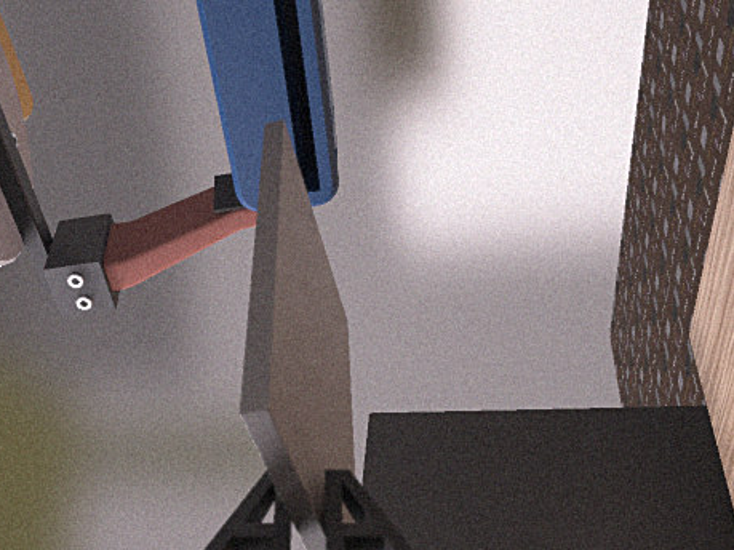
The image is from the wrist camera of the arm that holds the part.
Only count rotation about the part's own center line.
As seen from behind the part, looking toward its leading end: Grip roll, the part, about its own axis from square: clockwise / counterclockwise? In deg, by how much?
counterclockwise, 15.6°
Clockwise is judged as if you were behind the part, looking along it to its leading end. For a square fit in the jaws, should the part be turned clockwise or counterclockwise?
clockwise
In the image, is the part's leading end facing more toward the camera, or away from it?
away
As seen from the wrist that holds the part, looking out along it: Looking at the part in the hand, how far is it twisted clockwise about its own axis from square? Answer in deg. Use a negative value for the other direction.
-15.6
